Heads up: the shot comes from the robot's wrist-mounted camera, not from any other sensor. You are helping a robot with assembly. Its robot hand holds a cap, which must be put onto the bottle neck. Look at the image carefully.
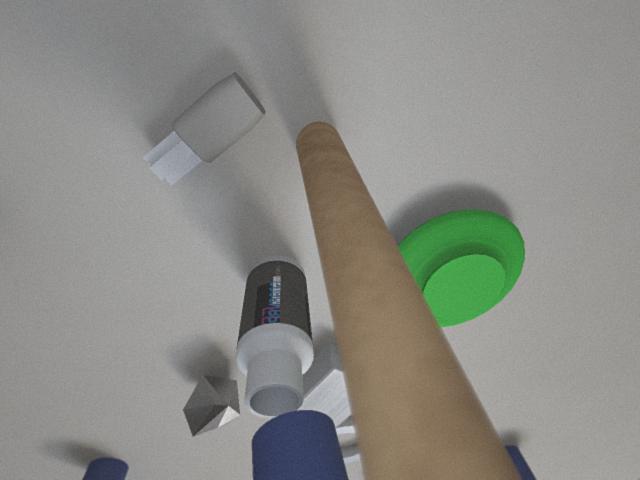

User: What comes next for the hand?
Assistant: Tilt the cap's tail end 6.6° to the left, pivoting on its leading end. Shift the cap 5.5 mm to the left and 3.1 mm toward the viewer. Then push it straight on.
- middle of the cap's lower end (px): (294, 435)
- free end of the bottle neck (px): (274, 401)
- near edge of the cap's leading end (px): (294, 410)
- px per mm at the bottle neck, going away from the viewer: 2.1
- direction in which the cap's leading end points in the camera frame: [-0.21, -0.50, 0.84]
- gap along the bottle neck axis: 8.2 mm
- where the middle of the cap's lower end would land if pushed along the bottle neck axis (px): (293, 407)
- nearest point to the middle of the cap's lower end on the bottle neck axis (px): (273, 430)
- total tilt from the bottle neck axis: 6.6°
